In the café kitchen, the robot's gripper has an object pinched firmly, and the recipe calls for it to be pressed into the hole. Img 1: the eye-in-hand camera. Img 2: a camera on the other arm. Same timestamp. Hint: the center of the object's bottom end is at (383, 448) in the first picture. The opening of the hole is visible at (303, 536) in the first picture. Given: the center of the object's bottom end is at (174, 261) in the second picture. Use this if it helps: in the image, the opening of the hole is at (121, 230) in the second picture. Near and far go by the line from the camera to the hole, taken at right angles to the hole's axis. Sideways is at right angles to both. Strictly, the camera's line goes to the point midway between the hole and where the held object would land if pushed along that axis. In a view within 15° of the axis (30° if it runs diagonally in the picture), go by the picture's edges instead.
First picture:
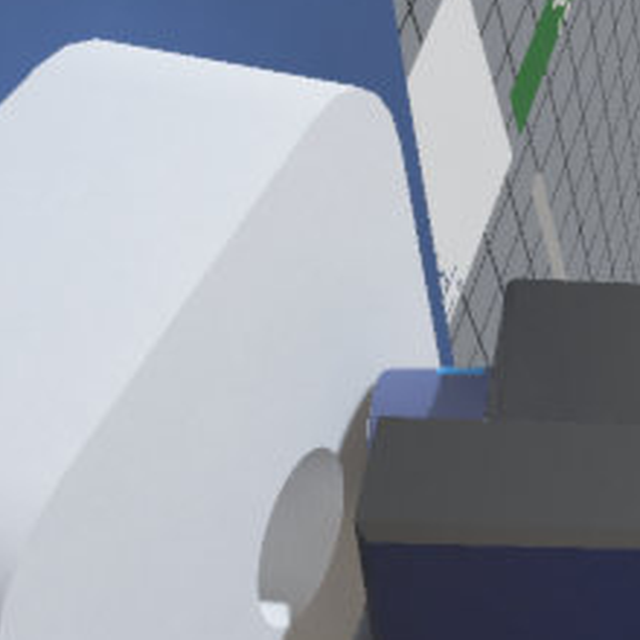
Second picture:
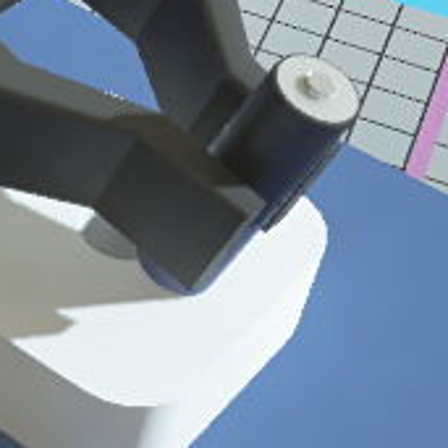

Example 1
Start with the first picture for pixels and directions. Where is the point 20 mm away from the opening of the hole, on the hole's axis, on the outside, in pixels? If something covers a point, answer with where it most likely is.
(534, 586)
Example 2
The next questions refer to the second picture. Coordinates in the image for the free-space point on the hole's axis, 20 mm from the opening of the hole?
(142, 148)
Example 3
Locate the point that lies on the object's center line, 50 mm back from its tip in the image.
(317, 88)
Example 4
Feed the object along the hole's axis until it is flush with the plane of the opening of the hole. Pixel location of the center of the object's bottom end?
(172, 269)
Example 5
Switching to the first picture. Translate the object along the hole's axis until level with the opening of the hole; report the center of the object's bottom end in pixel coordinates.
(363, 444)
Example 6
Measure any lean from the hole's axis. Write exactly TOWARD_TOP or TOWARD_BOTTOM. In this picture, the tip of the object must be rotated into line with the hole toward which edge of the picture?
TOWARD_TOP
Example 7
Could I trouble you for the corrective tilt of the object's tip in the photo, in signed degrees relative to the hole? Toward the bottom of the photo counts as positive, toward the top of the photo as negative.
-13°
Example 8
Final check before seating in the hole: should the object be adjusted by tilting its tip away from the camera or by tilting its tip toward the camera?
It should be adjusted by tilting its tip 8° away from the camera.
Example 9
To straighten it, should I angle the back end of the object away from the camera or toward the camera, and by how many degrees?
Toward the camera, 8 degrees
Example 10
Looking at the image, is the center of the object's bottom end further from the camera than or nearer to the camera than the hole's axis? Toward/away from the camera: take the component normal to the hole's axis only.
Further
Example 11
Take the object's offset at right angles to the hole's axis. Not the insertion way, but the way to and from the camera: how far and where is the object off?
8 mm too far from the camera
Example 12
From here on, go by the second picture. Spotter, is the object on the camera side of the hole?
Yes
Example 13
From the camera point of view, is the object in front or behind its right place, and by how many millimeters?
In front, 6 mm
